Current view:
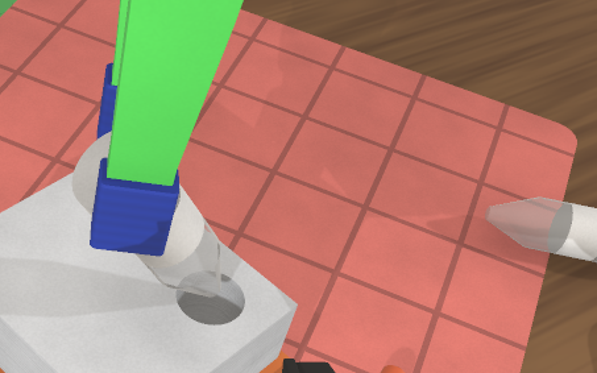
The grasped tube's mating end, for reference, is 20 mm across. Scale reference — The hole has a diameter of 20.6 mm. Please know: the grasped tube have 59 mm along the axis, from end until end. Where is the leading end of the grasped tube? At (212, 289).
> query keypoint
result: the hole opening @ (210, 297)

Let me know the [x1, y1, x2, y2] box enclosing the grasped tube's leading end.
[204, 282, 220, 297]
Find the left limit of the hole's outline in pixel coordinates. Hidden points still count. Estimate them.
(176, 289)
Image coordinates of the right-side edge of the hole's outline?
(244, 305)
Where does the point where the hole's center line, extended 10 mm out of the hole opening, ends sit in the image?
(216, 275)
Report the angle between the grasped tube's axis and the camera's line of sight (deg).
39
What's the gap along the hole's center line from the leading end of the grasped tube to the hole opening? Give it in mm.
3.8 mm
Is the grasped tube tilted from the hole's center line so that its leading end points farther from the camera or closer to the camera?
farther
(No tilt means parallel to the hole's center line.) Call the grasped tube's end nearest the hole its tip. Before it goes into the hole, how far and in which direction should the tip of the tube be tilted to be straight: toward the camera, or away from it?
15° toward the camera
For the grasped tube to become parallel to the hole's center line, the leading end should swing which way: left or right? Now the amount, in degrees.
30° left
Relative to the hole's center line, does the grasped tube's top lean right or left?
left
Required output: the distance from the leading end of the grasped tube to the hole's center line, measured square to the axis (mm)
0.2
